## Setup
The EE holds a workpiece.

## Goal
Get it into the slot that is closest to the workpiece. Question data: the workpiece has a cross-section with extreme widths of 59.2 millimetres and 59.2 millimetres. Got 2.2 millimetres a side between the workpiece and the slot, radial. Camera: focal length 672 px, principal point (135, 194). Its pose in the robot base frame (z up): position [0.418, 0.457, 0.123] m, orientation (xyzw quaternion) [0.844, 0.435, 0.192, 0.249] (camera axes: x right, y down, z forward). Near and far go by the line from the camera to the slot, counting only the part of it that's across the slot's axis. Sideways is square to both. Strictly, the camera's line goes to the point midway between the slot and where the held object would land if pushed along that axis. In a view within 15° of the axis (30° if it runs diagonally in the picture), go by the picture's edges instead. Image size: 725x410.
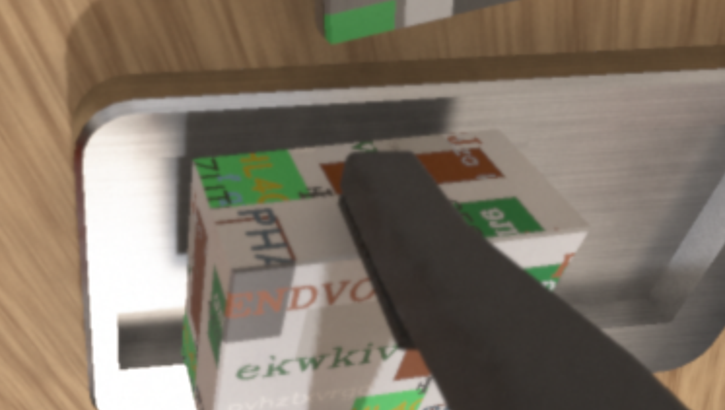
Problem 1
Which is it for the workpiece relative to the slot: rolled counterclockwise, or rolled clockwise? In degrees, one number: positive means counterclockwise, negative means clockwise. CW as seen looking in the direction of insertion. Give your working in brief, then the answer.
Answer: Across its leading end, its midline runs from (188, 267) to (448, 237)
Matched to the slot, that would run from (189, 265) to (447, 239)
So it's rolled about 1° counterclockwise
Answer: 1
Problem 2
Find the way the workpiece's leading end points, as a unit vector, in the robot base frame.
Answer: [-0.09, 0.01, -1.00]
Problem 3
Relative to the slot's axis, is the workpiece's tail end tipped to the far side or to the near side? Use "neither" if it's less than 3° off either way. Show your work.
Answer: If it were straight, the workpiece would be seen about 46° from end-on
It's seen about 52° from end-on
Its tail end leans 52 - 46 = 6° to the far side, so its leading end points to the near side
Answer: Far side
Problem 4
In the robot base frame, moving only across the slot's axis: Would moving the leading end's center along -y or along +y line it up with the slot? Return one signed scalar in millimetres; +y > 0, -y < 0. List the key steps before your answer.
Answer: Move right ≈ -15.0 mm, along [0.16, 0.99, 0.00]
Move to the far side ≈ 2.9 mm, along [0.99, -0.16, 0.00]
y: -15.0 × 0.99 + 2.9 × -0.16 = -15.3 mm
Answer: -15.3
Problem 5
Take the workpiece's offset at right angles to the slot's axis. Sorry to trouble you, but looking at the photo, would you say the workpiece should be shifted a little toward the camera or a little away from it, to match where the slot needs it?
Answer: away
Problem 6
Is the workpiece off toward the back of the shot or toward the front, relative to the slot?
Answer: Toward the front
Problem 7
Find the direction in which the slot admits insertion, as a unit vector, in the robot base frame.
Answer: [0.00, 0.00, -1.00]
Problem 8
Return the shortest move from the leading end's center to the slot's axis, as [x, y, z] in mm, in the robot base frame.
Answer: [0.5, -15.2, 0.0]
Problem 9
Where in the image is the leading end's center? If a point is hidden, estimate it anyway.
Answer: (321, 252)
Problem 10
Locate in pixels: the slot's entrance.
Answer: (253, 268)
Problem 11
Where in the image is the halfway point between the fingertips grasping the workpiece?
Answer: (341, 326)
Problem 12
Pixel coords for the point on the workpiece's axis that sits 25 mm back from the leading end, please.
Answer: (368, 347)
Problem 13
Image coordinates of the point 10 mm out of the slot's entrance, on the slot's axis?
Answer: (265, 300)
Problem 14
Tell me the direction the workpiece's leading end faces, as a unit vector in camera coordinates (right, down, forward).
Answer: [-0.15, -0.65, 0.74]
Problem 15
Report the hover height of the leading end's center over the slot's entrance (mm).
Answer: 5.6 mm
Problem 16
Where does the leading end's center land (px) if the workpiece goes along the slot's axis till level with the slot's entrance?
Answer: (312, 235)
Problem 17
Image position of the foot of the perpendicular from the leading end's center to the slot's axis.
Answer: (260, 286)
